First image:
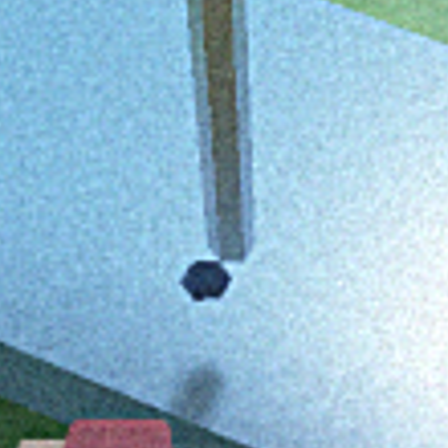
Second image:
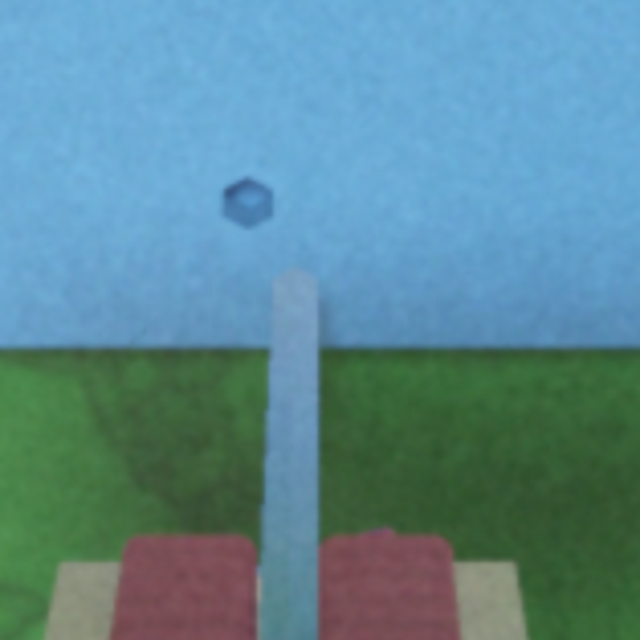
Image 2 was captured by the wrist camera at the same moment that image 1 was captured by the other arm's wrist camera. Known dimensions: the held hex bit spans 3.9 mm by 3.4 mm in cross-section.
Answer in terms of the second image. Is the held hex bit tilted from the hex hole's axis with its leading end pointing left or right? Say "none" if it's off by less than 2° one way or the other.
none
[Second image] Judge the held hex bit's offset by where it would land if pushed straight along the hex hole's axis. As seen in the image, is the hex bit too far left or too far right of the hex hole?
Too far right
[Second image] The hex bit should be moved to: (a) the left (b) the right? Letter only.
a
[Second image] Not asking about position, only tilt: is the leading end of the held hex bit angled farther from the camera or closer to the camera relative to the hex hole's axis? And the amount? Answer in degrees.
0°
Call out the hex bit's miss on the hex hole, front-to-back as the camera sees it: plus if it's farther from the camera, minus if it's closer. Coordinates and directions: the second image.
+2.0 mm
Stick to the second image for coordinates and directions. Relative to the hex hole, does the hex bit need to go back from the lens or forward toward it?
Forward toward the lens, 2.0 mm.
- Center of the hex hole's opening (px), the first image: [206, 280]
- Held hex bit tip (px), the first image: [231, 246]
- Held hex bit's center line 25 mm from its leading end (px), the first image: [219, 47]
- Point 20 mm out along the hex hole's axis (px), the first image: [194, 146]
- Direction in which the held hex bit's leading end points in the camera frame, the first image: [-0.06, 0.53, 0.84]
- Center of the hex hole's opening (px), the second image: [247, 203]
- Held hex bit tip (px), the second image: [295, 288]
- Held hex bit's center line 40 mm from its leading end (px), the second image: [289, 581]
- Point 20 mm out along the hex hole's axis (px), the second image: [239, 313]
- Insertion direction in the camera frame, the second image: [0.00, -0.45, 0.89]
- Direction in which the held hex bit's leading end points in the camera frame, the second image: [0.00, -0.45, 0.89]
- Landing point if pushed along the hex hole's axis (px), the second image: [296, 228]
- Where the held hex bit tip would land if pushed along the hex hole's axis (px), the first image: [235, 316]
